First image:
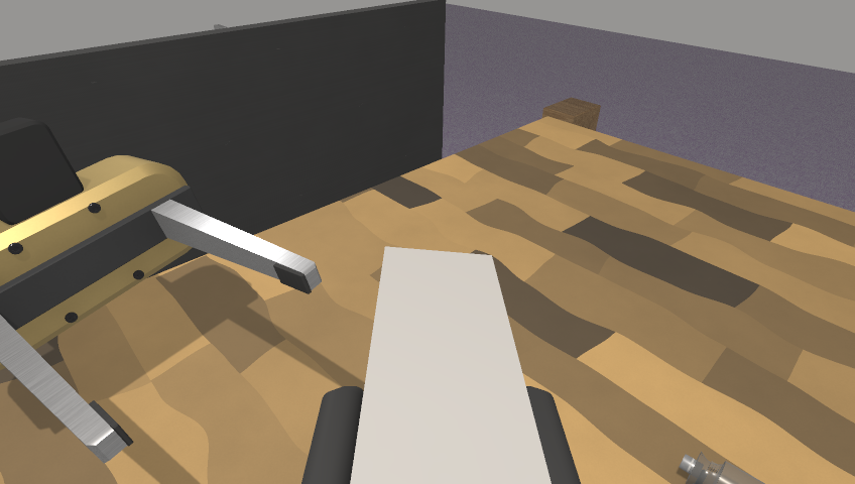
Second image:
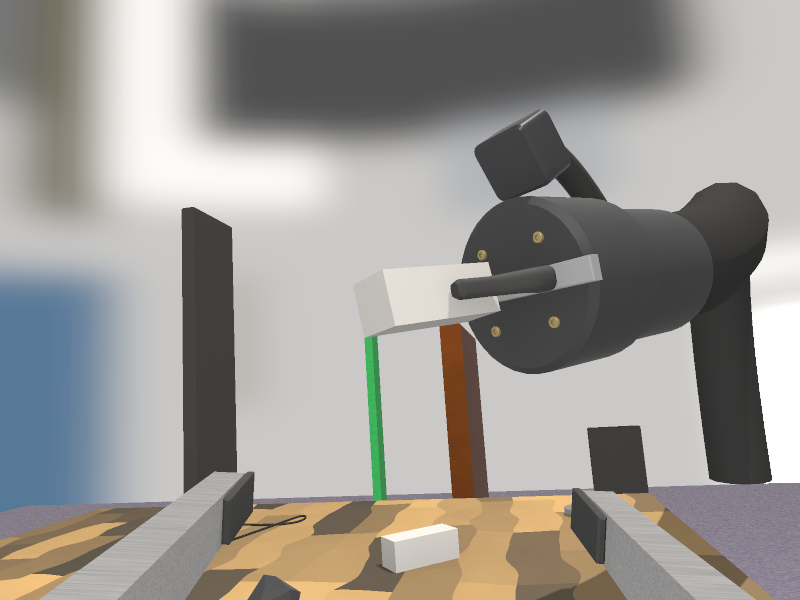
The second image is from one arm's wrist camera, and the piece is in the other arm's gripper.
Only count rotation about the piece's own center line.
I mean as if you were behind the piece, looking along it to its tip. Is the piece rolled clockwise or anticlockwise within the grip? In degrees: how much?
5.4 degrees clockwise
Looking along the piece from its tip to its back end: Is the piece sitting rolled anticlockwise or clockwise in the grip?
Anticlockwise
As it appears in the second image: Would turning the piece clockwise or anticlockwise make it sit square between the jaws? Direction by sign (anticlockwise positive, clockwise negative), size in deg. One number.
-5.4
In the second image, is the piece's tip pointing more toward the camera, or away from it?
Toward
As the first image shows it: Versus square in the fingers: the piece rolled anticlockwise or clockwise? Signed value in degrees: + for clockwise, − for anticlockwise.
5.4
